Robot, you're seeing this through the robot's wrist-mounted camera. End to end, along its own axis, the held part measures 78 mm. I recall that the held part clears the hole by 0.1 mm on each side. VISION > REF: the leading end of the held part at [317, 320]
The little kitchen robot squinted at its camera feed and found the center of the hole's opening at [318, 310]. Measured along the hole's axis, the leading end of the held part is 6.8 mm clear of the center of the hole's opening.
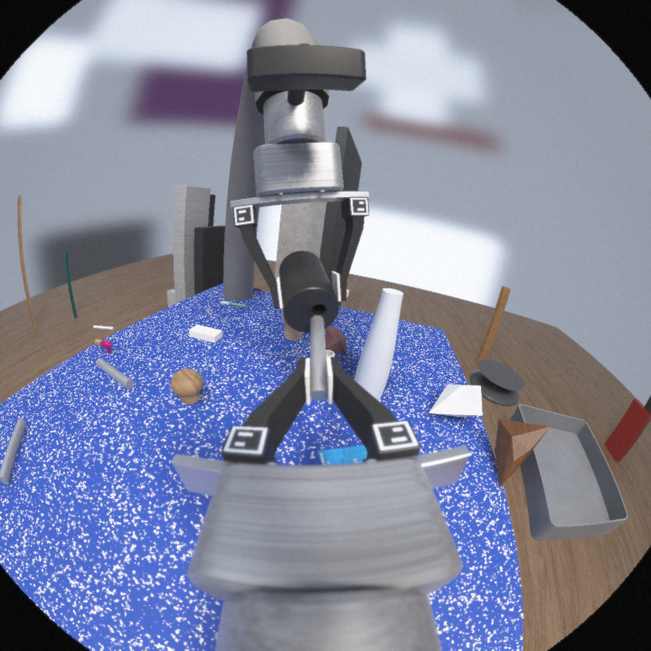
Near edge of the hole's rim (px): [317, 305]
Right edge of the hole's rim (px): [325, 308]
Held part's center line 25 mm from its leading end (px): [317, 340]
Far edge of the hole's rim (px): [320, 315]
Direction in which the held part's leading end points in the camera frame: [-0.02, -0.62, 0.78]
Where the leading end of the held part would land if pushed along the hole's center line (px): [315, 316]
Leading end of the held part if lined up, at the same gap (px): [320, 315]
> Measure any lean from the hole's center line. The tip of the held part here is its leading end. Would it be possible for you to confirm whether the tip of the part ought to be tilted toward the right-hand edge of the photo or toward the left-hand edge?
It ought to be tilted toward the left-hand edge.
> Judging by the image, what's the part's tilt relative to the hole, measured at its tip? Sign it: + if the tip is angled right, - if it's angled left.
8°
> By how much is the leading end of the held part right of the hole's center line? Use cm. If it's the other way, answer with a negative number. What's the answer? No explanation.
-0.40
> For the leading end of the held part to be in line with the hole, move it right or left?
Right
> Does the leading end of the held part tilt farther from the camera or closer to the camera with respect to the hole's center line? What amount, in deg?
3° farther
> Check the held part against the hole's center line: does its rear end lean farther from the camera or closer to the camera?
Closer
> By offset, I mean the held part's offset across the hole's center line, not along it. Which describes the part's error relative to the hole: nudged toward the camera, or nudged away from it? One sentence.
It's nudged away from the camera.
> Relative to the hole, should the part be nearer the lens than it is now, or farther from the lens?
Nearer
